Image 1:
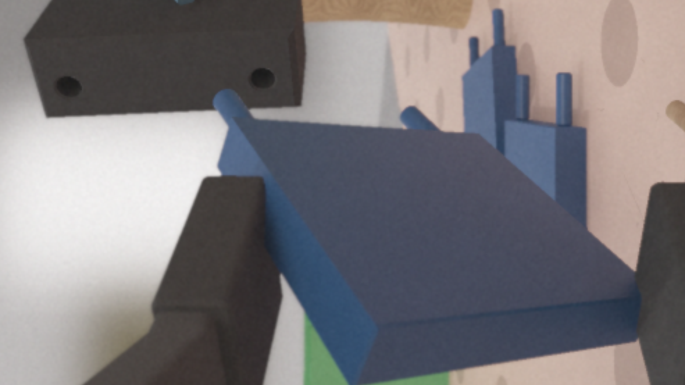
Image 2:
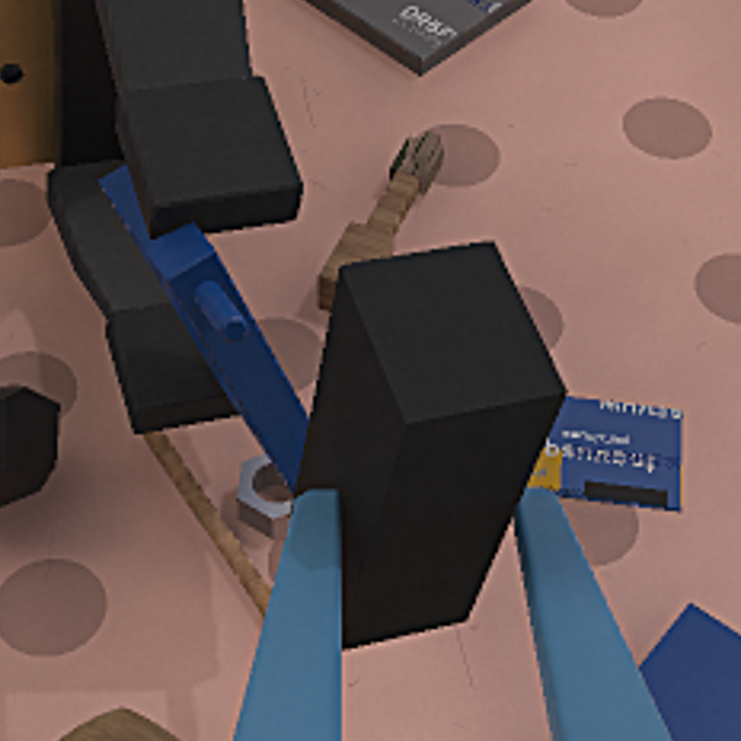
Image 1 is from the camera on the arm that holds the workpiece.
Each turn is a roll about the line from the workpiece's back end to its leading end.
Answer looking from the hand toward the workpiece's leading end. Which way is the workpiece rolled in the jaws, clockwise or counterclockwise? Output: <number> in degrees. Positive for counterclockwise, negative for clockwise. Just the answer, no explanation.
-24

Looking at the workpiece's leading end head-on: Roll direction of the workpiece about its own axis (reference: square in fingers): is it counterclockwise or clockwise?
counterclockwise
